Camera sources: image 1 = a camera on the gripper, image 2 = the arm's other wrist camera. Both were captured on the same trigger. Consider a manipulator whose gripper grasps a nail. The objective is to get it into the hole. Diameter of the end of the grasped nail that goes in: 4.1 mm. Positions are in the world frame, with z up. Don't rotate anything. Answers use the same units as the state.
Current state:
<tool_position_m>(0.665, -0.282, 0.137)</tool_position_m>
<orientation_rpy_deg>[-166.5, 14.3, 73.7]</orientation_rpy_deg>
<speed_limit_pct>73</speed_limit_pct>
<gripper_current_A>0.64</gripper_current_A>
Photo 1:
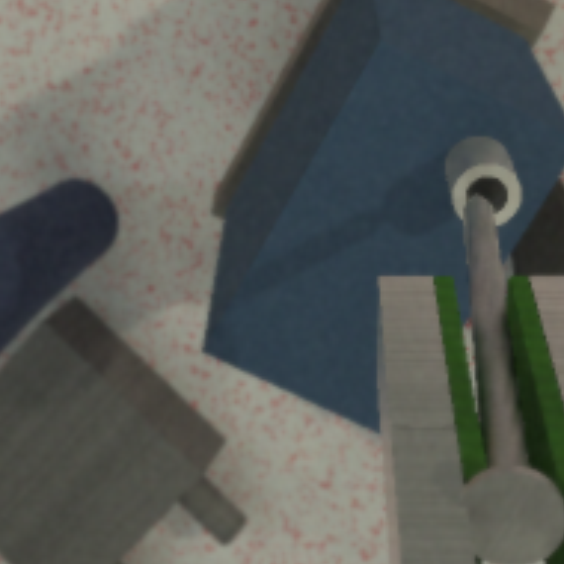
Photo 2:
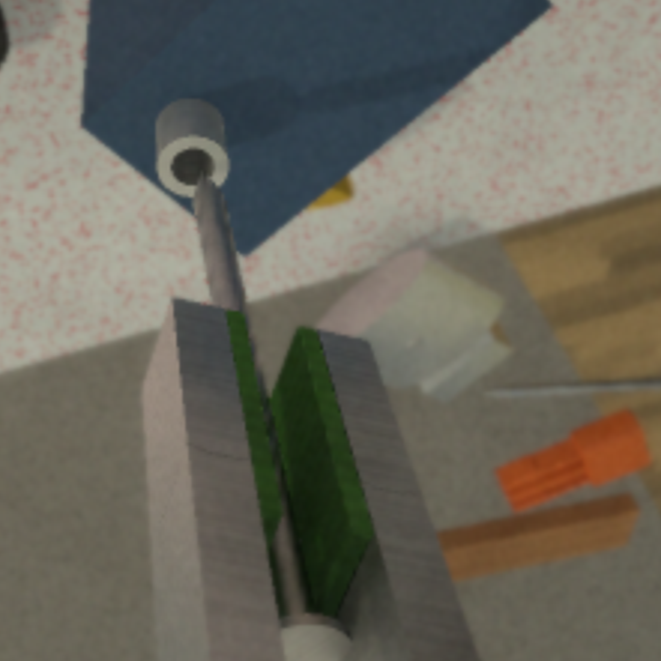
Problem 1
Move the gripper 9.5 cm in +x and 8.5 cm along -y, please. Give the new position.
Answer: (0.760, -0.367, 0.137)
